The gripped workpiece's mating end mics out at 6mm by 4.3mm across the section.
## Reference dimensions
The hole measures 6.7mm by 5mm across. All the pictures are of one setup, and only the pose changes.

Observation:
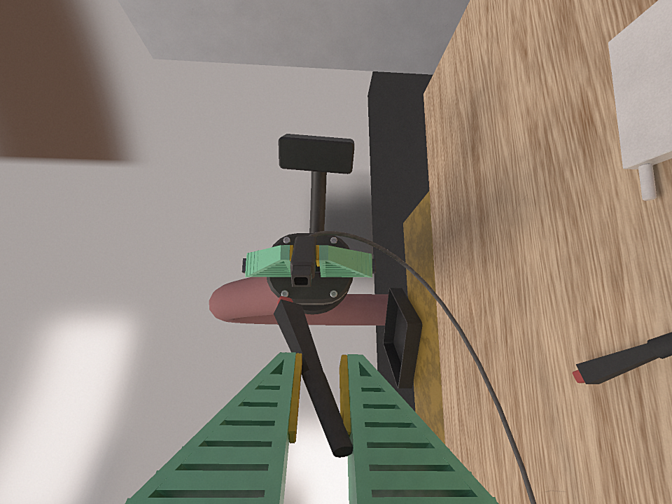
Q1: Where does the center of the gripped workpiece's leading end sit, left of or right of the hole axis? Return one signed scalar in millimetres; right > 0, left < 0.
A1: -6.0
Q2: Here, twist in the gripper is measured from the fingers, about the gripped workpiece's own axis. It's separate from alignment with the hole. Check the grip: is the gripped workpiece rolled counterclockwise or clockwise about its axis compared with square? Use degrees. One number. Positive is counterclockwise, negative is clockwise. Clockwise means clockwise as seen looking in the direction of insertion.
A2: -25
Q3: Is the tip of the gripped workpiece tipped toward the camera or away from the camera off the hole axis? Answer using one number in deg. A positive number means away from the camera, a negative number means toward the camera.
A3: 12
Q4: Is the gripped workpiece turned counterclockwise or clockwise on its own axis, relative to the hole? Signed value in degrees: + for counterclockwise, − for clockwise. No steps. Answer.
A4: -30
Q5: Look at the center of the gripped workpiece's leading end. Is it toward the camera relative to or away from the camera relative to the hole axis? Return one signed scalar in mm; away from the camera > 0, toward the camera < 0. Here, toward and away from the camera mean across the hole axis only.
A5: 3.1
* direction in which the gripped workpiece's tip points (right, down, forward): [-0.36, -0.37, 0.86]
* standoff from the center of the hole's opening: 12.1 mm

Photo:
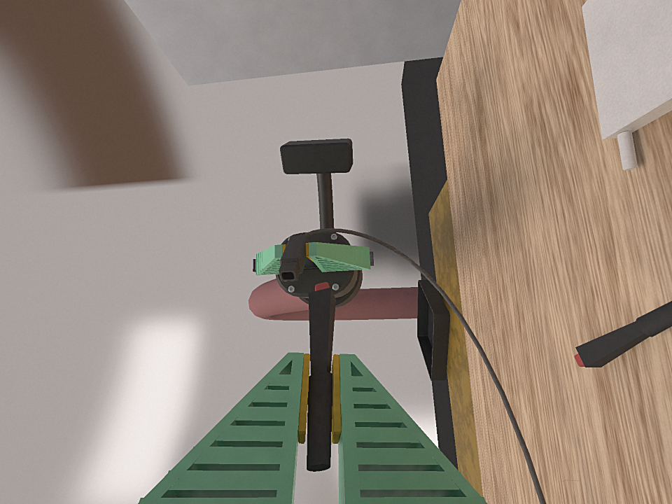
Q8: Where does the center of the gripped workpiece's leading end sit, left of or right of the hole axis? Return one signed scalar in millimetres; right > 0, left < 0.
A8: 17.7
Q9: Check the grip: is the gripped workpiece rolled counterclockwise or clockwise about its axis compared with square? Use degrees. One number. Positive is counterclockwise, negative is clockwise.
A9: 20
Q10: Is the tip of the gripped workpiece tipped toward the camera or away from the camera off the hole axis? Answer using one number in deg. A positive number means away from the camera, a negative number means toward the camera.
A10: 2
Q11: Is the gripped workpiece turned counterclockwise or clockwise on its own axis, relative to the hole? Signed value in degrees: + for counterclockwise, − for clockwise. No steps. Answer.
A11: 9
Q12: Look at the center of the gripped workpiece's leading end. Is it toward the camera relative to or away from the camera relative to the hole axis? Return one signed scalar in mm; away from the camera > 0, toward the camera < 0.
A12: -16.8
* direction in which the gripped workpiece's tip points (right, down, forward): [-0.03, -0.53, 0.85]
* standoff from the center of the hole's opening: 21.5 mm

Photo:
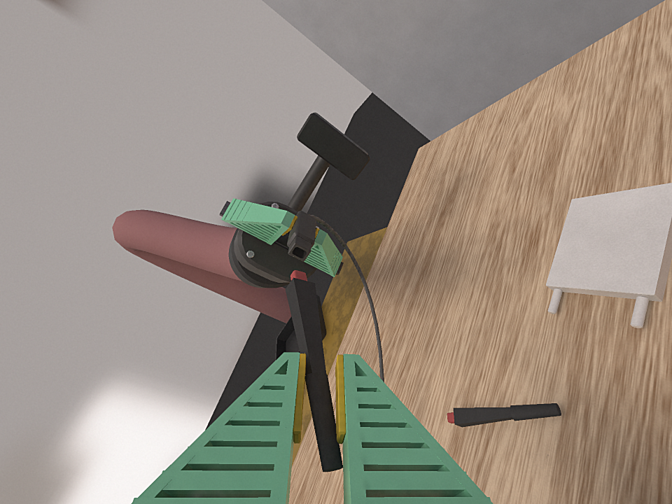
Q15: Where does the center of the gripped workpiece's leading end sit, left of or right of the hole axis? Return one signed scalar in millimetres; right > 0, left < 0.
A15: 0.9
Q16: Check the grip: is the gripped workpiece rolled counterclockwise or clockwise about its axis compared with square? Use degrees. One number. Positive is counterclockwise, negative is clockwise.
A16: -28
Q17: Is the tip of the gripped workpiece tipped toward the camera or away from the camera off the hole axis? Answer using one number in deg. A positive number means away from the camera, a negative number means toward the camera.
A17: -8
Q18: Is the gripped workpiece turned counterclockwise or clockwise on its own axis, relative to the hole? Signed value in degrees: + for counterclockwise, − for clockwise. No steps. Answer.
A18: 2
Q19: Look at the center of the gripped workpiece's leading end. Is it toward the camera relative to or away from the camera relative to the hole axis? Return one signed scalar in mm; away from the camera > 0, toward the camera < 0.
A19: -2.1
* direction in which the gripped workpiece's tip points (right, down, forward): [-0.22, -0.66, 0.72]
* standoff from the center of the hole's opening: 20.9 mm
